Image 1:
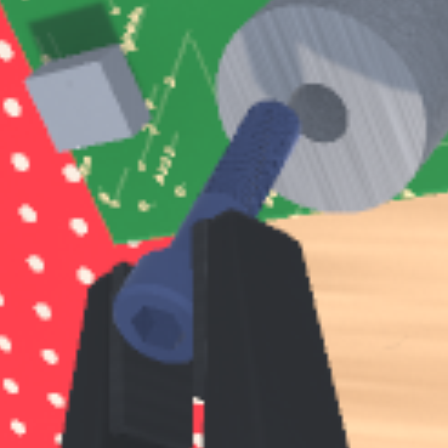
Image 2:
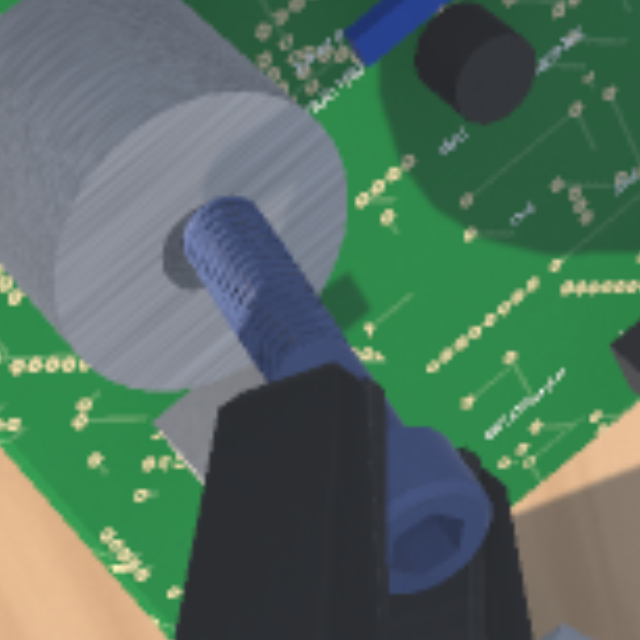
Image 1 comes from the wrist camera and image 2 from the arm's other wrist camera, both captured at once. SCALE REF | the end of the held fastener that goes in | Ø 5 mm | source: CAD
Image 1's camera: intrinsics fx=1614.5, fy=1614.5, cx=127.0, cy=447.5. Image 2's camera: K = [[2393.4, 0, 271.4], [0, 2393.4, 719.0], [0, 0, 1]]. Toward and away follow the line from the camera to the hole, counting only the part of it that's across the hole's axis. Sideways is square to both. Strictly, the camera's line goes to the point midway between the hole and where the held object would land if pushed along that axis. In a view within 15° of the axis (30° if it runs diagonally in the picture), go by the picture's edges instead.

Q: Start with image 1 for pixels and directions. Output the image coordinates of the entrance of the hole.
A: (318, 113)
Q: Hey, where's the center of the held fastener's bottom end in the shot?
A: (274, 123)
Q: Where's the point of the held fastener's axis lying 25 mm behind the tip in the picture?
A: (165, 314)
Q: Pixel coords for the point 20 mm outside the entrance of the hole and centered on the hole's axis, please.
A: (209, 234)
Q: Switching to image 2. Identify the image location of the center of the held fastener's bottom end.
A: (220, 229)
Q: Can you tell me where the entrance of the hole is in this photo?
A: (204, 247)
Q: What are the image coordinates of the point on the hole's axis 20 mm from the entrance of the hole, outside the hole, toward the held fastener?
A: (382, 427)
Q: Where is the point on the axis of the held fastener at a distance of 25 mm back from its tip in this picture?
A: (413, 523)
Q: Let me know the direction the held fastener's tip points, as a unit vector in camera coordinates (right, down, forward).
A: [-0.40, -0.71, 0.58]
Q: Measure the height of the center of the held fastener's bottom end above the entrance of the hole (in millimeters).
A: 3 mm
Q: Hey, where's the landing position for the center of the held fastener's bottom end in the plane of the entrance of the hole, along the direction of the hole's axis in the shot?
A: (198, 207)
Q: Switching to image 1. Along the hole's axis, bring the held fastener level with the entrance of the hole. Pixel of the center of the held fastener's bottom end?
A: (288, 108)
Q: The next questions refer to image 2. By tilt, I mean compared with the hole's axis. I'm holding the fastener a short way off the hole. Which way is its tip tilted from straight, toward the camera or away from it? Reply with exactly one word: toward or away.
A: toward
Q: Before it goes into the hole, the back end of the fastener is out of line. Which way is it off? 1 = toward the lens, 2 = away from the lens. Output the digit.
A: 2
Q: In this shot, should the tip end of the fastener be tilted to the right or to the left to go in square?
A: It should be tilted to the left.
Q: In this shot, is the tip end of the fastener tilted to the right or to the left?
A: It's tilted to the right.
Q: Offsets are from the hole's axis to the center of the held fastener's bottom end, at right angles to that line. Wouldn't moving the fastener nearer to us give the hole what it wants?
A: No
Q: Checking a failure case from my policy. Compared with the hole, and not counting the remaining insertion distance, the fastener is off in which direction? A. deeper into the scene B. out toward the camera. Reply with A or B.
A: B
